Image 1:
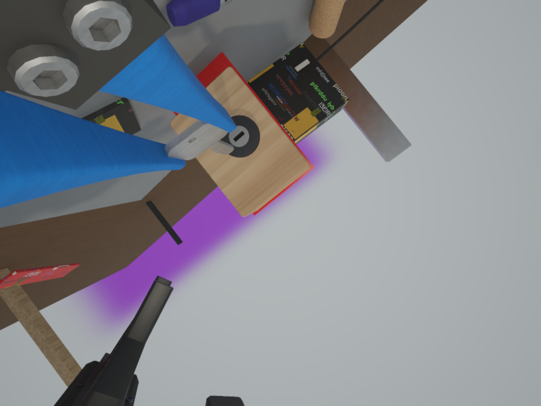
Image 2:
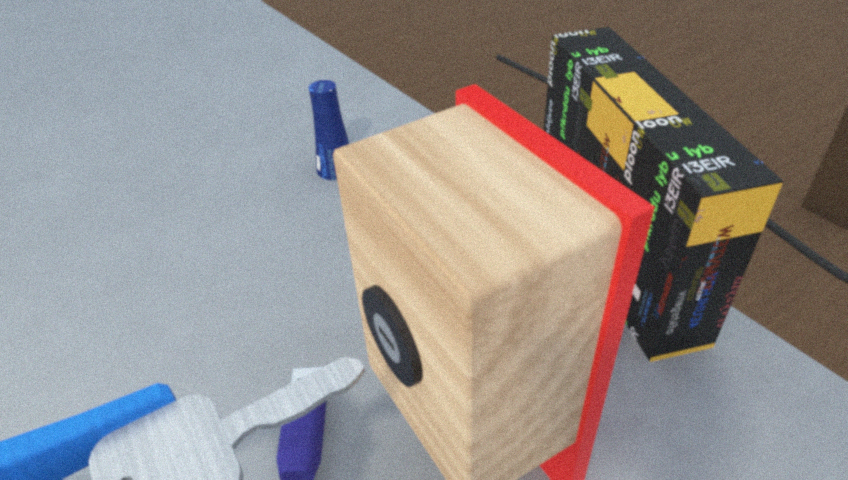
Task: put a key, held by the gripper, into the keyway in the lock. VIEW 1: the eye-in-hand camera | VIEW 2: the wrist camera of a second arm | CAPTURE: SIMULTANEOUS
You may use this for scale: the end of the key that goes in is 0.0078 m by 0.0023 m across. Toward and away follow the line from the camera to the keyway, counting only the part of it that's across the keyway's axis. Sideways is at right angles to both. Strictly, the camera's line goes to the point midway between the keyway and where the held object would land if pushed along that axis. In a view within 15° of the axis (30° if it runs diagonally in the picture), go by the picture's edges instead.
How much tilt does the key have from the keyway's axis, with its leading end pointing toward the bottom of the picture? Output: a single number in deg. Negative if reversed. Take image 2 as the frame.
-1
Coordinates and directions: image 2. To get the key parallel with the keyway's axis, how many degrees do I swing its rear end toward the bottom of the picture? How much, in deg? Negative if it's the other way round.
-1
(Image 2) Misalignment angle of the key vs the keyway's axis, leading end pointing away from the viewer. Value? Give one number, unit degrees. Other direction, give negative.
-1
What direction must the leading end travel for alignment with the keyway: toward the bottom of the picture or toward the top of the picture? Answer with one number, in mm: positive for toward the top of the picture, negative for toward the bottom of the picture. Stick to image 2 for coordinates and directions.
3.4
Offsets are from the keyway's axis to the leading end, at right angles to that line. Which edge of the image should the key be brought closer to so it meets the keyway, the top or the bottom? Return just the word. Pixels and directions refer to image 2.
top
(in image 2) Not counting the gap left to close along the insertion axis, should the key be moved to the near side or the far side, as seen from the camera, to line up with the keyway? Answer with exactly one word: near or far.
far
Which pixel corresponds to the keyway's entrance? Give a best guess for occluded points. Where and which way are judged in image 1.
(238, 136)
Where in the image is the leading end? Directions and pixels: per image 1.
(229, 151)
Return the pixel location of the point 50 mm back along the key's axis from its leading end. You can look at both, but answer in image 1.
(194, 138)
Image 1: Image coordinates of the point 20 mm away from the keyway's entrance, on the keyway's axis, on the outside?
(229, 131)
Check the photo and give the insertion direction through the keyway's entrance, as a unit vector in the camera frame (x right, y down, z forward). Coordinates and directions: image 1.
[0.17, -0.09, 0.98]
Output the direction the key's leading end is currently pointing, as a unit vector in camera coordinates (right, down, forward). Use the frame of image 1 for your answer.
[0.18, -0.06, 0.98]
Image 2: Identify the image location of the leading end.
(362, 365)
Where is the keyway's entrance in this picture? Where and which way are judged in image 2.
(386, 338)
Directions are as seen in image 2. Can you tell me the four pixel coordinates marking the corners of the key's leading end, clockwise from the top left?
(359, 359), (364, 367), (365, 372), (360, 364)
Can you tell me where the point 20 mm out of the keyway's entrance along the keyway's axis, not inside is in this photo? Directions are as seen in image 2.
(315, 373)
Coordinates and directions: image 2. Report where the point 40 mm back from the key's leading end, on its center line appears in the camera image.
(195, 453)
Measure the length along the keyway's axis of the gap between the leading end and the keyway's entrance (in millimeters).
10.7 mm
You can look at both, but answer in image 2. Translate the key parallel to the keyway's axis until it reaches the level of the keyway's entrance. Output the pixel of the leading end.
(401, 345)
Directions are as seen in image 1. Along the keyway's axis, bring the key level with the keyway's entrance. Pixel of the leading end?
(234, 152)
